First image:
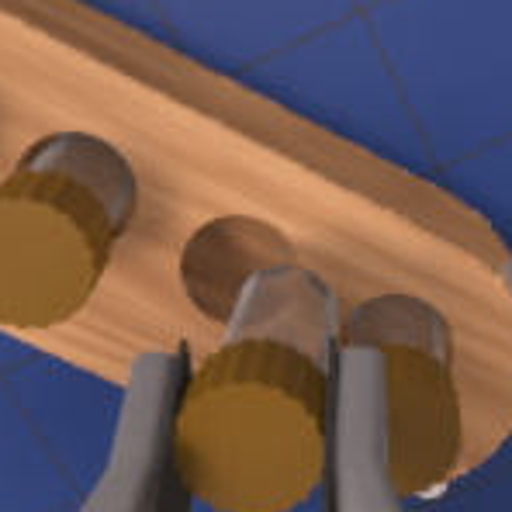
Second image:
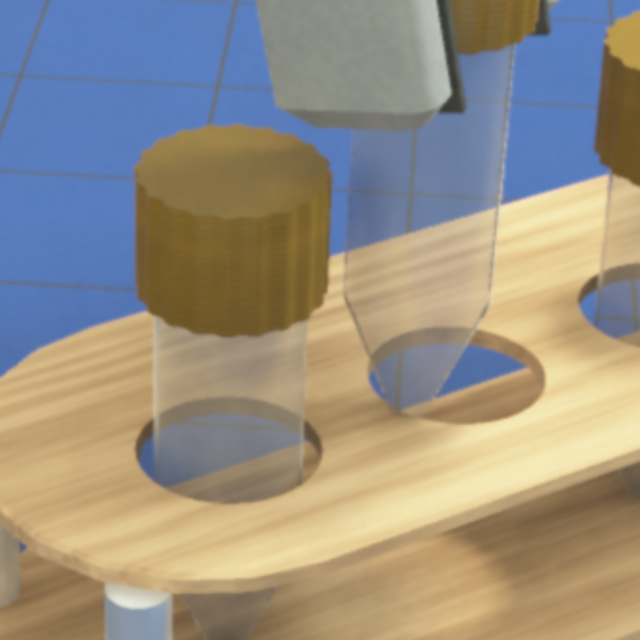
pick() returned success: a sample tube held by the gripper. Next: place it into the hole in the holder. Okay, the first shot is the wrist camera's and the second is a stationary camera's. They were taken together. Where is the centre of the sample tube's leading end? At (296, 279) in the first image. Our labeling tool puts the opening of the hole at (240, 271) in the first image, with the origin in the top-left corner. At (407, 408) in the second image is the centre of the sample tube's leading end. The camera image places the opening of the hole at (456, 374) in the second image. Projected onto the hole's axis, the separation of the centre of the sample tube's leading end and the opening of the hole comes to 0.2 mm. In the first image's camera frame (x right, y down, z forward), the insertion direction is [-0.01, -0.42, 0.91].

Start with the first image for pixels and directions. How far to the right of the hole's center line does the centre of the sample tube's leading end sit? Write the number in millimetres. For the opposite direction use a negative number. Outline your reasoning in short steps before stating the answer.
Leading end at (296, 279), hole at (240, 271)
Gap along the axis ≈ 0.2 mm
Pushed straight in, it lands at (296, 278)
Its miss has a component of 56.5 px to the right
Scale that way ≈ 8.2 px/mm
Offset = 56.5 / 8.2 = 6.9 mm
=> 6.9
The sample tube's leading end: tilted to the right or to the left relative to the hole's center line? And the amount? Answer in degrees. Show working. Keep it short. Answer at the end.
Leading end at (296, 279)
30 mm back along its center line: (266, 385)
If it were straight, that would be at (277, 385)
The difference has a component of 10.5 px to the left
At about 9.79 px/mm, that's 10.5 / 9.79 = 1.1 mm
Its tail end leans asin(1.1 / 30) = 2° that way, so its leading end points to the right
=> 2 degrees right
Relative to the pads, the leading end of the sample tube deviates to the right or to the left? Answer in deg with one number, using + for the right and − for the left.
2
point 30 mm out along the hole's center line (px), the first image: (209, 377)
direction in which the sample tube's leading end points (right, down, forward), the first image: [0.02, -0.42, 0.91]
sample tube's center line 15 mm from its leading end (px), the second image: (420, 243)
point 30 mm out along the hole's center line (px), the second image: (479, 42)
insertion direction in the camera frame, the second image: [-0.01, 0.86, 0.51]
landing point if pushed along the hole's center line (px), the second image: (407, 410)
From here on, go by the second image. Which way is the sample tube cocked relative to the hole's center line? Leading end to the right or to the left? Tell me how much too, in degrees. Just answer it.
1 degree left
